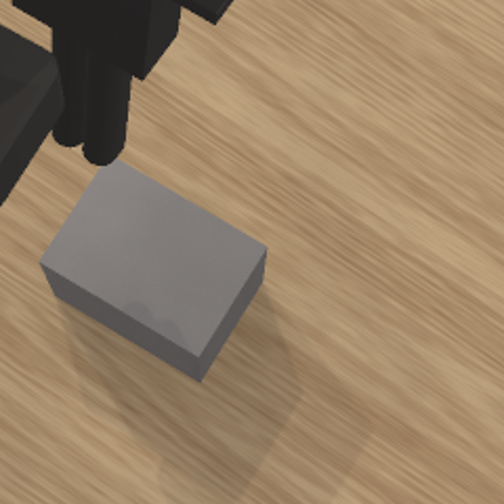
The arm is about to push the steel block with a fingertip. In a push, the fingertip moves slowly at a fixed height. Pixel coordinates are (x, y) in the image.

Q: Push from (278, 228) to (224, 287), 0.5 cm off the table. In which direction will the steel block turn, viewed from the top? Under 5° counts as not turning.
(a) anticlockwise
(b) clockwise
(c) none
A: b
